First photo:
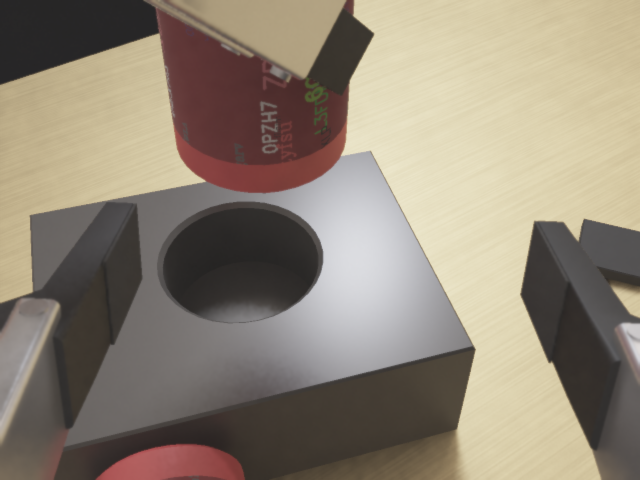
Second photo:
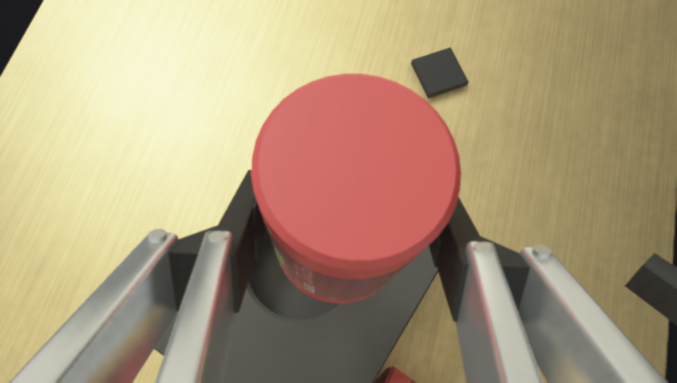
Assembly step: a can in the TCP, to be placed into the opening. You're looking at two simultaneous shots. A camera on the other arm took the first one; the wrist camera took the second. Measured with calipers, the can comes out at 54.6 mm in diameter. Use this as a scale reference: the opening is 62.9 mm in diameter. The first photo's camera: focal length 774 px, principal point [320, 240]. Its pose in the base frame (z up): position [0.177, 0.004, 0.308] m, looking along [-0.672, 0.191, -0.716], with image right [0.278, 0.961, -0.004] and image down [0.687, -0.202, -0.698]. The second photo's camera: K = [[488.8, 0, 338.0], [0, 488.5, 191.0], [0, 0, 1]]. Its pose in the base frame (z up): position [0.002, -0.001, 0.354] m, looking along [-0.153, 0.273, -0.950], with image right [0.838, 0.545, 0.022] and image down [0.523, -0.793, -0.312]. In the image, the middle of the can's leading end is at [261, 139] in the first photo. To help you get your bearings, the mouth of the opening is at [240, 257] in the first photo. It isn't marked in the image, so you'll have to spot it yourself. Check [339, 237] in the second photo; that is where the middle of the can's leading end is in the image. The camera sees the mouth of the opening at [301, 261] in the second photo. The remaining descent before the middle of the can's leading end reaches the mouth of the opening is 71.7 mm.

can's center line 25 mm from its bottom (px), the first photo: [258, 74]
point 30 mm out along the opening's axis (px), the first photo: [234, 203]
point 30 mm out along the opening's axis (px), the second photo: [298, 251]
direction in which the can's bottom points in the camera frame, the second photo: [-0.05, 0.31, 0.95]
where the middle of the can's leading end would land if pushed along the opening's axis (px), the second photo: [336, 266]
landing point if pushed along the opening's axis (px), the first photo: [272, 285]
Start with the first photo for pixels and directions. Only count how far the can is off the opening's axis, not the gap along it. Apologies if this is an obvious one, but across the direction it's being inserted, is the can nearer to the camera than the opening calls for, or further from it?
nearer
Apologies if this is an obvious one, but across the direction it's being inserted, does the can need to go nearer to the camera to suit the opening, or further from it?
further
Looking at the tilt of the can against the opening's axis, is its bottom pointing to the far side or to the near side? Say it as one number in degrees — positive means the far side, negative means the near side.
+1.2
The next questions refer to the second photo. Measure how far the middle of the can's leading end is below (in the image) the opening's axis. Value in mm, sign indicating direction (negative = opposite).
+2.3
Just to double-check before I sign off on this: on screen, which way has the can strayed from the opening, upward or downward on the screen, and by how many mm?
Downward, 2.3 mm
